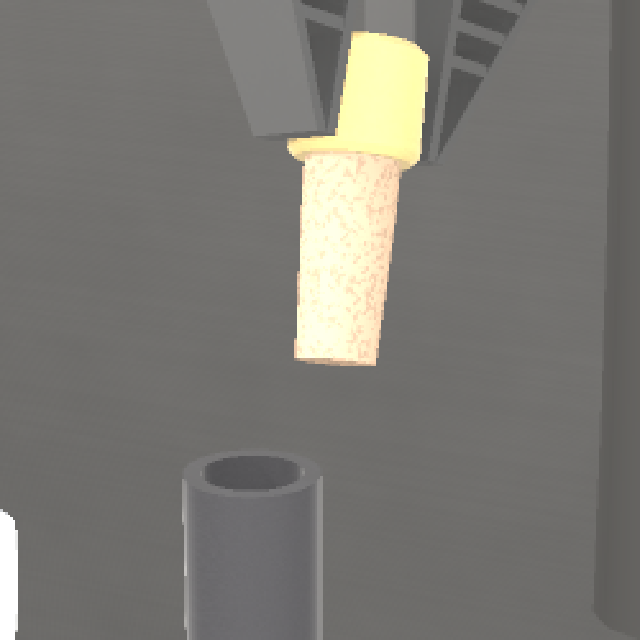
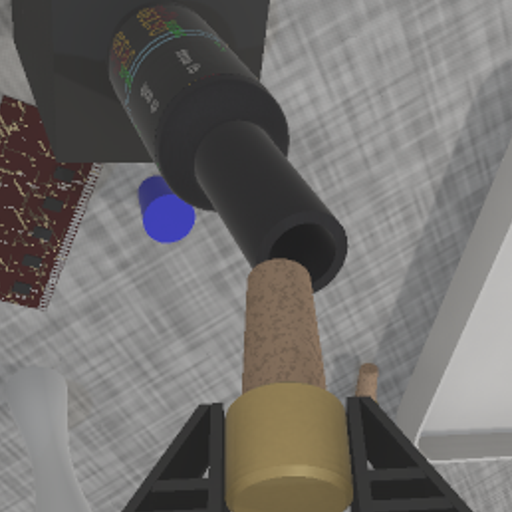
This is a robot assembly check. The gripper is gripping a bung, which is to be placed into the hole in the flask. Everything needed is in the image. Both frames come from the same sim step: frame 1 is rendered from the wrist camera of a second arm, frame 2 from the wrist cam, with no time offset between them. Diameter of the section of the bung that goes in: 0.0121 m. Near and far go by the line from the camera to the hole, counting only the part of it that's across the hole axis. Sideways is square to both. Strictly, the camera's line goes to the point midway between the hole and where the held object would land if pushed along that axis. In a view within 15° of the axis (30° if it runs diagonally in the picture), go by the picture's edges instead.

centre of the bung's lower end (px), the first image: (335, 362)
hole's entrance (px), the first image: (252, 472)
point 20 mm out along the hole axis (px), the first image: (250, 321)
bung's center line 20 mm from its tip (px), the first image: (349, 206)
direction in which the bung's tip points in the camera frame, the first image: [-0.08, 0.99, -0.05]
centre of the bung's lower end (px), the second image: (278, 282)
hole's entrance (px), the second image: (302, 256)
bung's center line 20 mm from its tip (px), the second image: (283, 381)
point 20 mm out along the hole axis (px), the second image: (346, 317)
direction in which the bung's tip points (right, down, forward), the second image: [-0.04, -0.82, 0.58]
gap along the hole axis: 14.1 mm
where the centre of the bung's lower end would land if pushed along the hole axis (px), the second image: (251, 239)
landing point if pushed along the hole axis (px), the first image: (335, 466)

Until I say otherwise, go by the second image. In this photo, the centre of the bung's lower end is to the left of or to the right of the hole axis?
left

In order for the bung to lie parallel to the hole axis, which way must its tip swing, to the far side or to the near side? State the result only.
far side

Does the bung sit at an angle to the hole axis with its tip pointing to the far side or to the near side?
near side

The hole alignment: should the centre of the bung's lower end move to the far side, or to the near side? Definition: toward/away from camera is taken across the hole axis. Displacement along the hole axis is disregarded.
far side

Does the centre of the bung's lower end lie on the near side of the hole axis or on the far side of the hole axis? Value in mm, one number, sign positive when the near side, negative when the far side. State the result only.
9.3

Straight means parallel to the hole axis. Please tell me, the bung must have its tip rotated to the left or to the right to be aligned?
To the left.

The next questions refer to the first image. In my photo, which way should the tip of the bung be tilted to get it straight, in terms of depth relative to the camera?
Away from the camera

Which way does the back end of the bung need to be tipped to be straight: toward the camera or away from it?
The back end needs to be tipped toward the camera.

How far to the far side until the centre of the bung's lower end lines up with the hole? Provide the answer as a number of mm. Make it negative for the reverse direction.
-1.9

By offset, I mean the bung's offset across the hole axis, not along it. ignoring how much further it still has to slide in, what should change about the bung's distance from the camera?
make it closer

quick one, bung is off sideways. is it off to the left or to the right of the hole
to the right
